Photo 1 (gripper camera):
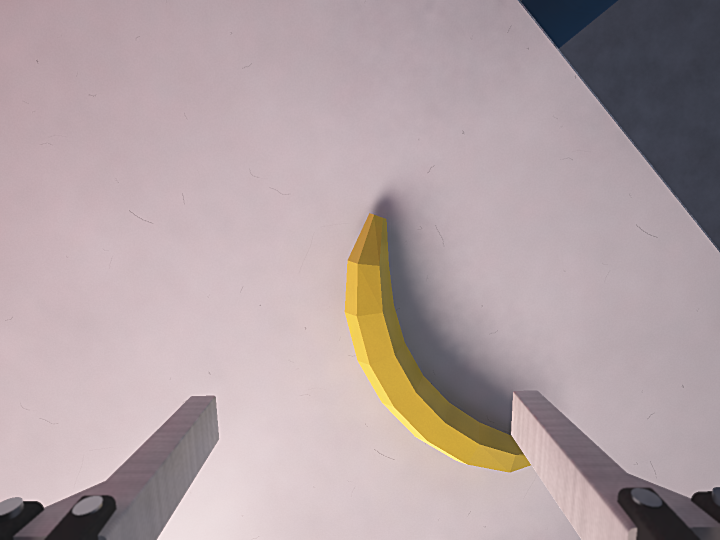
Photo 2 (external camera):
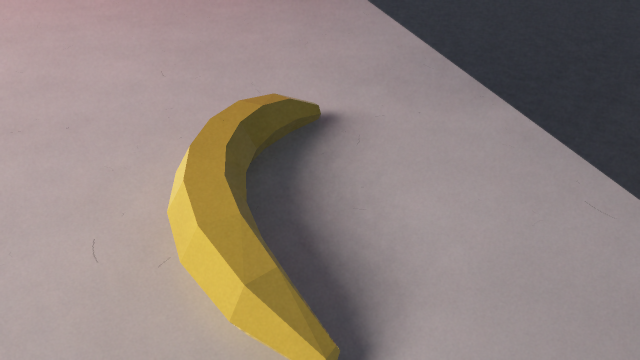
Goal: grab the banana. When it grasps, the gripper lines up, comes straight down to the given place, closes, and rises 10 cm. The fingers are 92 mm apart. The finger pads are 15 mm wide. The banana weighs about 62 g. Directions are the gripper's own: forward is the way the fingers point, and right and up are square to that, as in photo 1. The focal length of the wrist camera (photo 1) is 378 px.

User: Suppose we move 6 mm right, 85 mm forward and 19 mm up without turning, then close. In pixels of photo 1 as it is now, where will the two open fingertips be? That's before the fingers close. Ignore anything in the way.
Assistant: [286, 297] and [461, 294]

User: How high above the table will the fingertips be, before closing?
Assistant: 7 mm

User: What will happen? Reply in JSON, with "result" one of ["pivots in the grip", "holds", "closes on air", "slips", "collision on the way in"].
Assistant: {"result": "holds"}

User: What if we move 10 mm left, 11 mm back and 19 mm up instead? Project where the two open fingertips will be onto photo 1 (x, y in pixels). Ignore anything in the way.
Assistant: [161, 377] and [496, 371]

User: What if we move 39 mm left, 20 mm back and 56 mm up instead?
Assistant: [2, 248] and [391, 241]

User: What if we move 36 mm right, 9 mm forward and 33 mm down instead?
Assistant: [336, 489] and [600, 486]

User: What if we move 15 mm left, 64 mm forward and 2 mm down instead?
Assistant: [236, 351] and [427, 347]

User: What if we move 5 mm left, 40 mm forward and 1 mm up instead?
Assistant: [240, 364] and [461, 361]

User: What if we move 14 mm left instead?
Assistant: [173, 418] and [467, 414]

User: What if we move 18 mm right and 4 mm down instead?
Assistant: [274, 428] and [568, 423]

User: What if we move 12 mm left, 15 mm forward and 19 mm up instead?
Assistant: [194, 345] and [462, 340]
